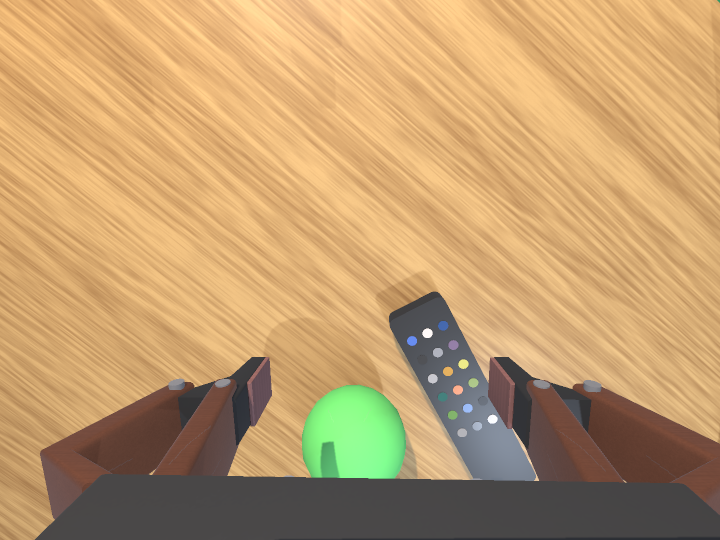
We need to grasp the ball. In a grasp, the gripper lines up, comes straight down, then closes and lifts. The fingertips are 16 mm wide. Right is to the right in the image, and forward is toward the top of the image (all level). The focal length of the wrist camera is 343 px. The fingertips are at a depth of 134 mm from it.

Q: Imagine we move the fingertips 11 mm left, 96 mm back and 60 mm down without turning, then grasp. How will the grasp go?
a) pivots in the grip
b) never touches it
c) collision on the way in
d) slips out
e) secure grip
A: d
